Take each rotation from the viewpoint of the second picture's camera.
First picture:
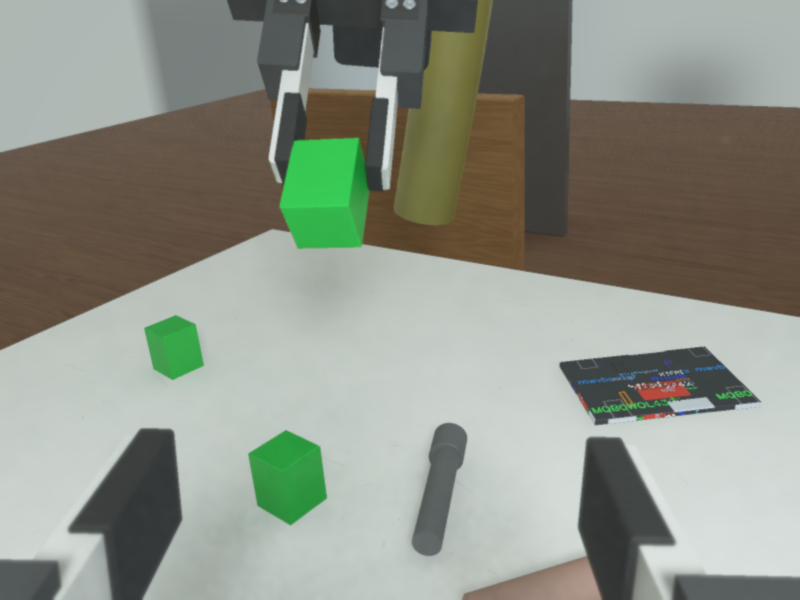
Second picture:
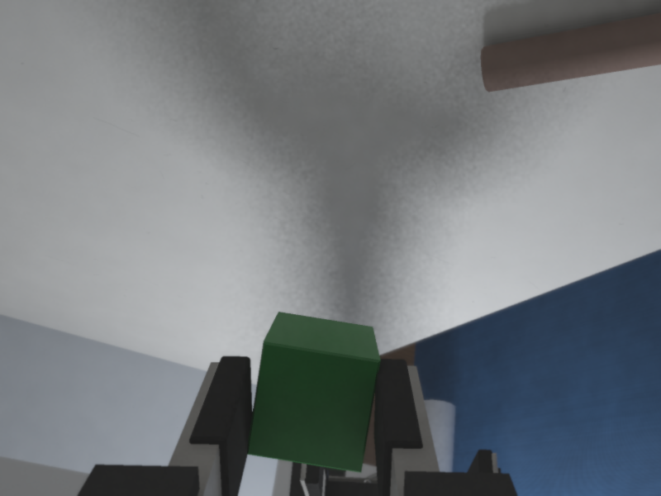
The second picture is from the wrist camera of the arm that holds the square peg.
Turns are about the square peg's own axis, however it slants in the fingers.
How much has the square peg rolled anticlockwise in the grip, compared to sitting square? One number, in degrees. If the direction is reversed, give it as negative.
-8

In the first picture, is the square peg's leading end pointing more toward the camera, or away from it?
toward
